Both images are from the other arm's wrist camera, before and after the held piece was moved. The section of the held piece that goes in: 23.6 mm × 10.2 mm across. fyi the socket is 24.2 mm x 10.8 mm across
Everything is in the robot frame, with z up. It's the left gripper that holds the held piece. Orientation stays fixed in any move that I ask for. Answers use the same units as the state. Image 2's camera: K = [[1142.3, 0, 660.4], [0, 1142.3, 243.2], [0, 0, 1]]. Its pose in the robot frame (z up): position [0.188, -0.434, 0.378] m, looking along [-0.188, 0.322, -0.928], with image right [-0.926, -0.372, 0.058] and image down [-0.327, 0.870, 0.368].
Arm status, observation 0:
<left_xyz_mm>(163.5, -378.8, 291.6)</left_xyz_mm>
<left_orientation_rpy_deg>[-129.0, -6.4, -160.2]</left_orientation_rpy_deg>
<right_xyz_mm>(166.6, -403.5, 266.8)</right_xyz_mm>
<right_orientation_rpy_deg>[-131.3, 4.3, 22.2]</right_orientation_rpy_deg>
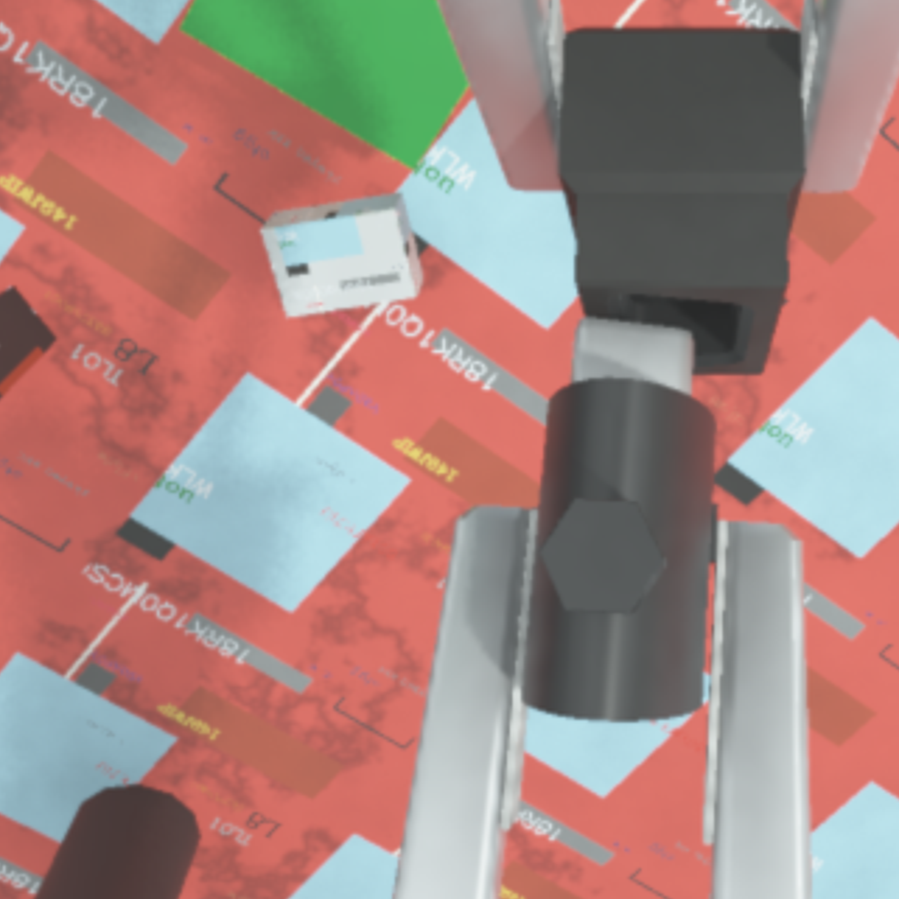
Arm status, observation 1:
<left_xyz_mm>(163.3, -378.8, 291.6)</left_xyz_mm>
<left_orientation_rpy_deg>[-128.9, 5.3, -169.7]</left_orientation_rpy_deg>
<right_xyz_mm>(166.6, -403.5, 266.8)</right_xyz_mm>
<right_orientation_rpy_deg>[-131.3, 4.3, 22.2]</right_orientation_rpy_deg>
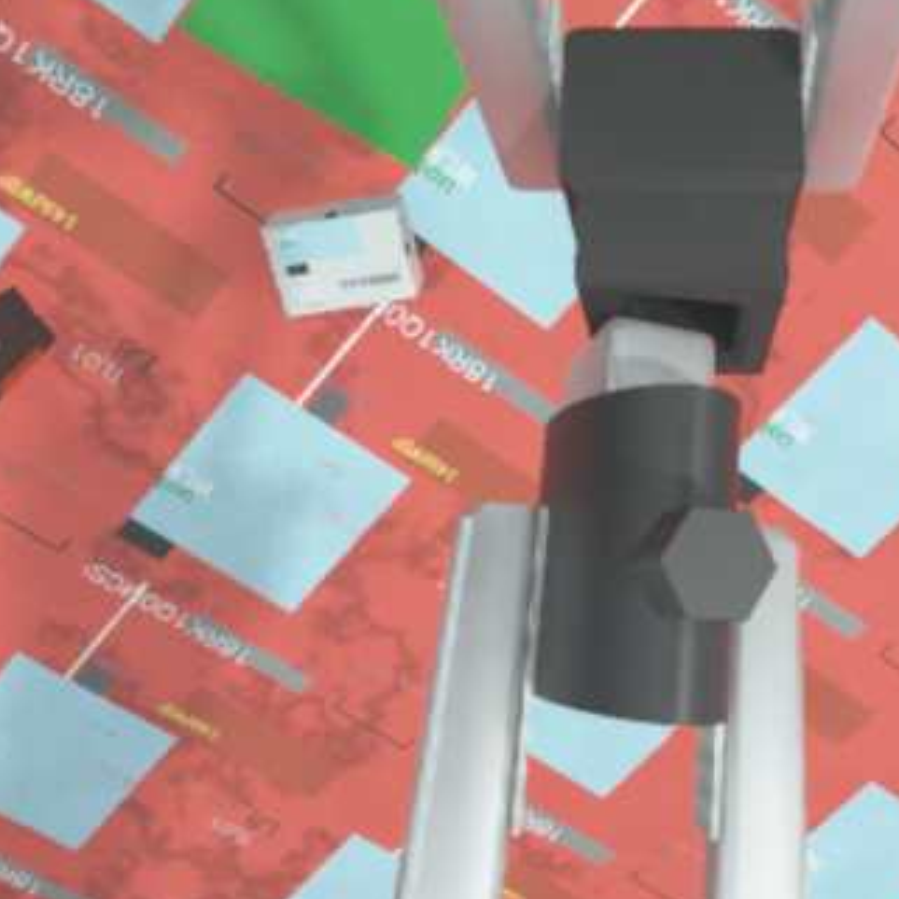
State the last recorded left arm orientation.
[-128.9, 5.3, -169.7]
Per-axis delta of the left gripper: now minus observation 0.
(-0.2, 0.0, 0.0)
